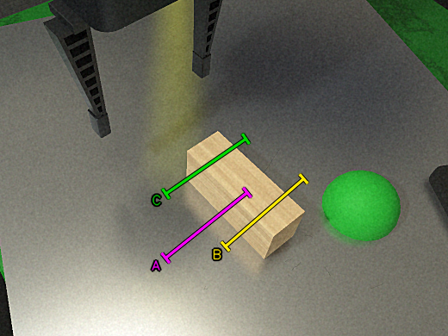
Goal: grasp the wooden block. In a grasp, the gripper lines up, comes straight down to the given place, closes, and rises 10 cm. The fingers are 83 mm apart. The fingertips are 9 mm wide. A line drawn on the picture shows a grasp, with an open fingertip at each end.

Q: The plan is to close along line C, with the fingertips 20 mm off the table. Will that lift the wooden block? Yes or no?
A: Yes
